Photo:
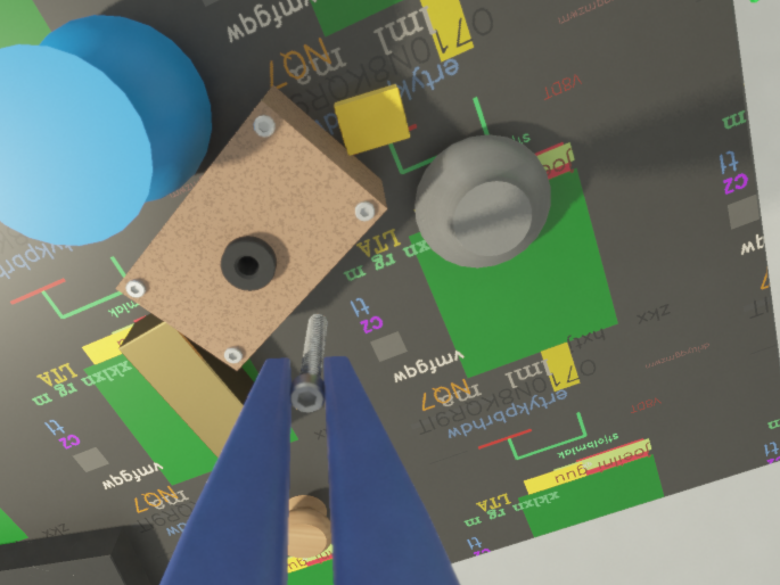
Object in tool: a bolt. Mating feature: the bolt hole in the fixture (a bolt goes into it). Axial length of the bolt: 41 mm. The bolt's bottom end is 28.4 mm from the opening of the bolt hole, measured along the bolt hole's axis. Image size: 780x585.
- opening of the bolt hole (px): (247, 266)
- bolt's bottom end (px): (318, 321)
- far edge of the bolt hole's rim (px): (246, 276)
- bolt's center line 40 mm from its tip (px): (307, 396)
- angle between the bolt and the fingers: 7°
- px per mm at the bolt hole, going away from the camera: 2.6
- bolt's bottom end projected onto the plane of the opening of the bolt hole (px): (321, 283)

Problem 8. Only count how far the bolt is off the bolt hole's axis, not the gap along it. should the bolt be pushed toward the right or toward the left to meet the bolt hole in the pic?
toward the left

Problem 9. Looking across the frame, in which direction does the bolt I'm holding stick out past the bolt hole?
To the right.

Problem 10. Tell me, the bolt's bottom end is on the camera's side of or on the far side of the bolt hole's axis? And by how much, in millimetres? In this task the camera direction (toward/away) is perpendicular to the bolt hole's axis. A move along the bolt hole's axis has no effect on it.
far side, 0.5 mm

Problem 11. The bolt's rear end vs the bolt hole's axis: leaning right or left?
left
